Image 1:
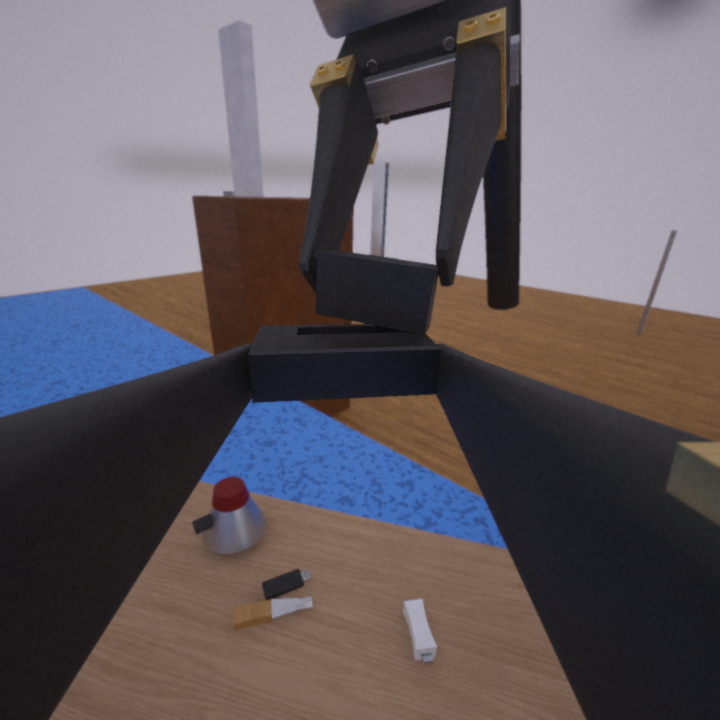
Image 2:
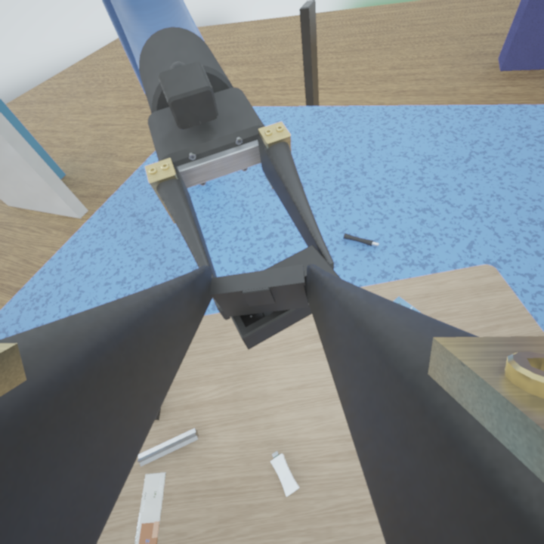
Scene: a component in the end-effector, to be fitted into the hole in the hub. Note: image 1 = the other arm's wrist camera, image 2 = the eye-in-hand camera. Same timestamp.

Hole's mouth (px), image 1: (355, 329)
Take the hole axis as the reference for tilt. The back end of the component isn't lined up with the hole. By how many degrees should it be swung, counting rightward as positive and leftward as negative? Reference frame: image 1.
-4°
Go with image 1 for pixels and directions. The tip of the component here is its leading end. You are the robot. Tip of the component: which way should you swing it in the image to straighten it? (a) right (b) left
a
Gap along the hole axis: 2.8 mm
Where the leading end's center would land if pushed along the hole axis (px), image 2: (268, 307)
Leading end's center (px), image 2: (267, 304)
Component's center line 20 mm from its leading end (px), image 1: (377, 262)
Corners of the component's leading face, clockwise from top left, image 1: (315, 313), (325, 308), (429, 328), (424, 335)
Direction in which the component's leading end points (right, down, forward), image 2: [0.22, 0.57, 0.79]
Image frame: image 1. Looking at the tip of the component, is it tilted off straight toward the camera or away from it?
Away
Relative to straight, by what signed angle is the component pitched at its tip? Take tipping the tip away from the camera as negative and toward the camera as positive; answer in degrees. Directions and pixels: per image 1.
-4°
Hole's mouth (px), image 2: (277, 300)
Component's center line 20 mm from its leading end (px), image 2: (256, 281)
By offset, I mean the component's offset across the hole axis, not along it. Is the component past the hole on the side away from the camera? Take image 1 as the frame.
Yes
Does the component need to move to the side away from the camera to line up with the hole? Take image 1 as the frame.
No
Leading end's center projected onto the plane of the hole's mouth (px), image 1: (371, 328)
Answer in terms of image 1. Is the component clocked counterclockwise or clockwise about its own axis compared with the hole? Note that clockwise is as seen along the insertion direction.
Clockwise
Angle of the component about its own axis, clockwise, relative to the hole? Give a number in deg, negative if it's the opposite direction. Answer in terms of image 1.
+27
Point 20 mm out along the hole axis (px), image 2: (272, 278)
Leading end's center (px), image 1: (371, 320)
